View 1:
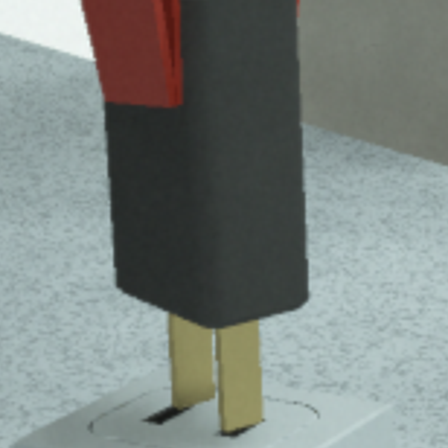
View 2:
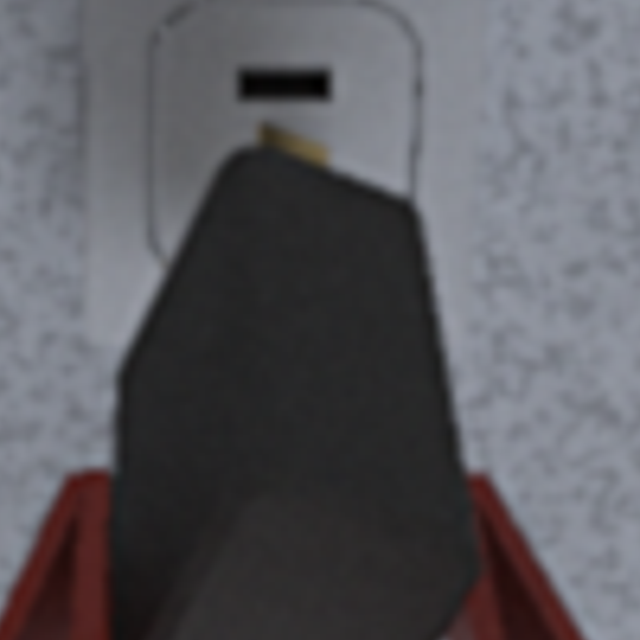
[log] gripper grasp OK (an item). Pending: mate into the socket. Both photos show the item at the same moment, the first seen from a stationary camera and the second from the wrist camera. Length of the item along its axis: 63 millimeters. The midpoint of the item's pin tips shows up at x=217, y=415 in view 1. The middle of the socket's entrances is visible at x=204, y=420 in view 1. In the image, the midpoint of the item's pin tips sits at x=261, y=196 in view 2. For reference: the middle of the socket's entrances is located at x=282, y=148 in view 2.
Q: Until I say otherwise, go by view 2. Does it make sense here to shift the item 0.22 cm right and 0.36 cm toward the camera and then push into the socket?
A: Not yet. Roll the item 24° counterclockwise, as seen from its tail end. Then make that move, and slide it straight in.
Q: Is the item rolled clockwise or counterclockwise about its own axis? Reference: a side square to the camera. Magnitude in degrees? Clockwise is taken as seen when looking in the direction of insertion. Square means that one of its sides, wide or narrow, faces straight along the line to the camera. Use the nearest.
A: clockwise, 27°
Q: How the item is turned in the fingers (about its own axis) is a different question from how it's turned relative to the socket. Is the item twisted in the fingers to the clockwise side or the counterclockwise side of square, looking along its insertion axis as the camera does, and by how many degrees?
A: the clockwise side, 24 degrees
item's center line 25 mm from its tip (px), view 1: x=208, y=245
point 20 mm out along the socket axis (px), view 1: x=197, y=286
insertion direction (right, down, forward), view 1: [0.02, 0.98, 0.22]
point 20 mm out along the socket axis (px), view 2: x=291, y=264
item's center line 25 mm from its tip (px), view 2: x=269, y=349
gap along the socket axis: 0.19 cm
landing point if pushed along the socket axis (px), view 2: x=260, y=185
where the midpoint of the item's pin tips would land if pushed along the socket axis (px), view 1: x=218, y=428
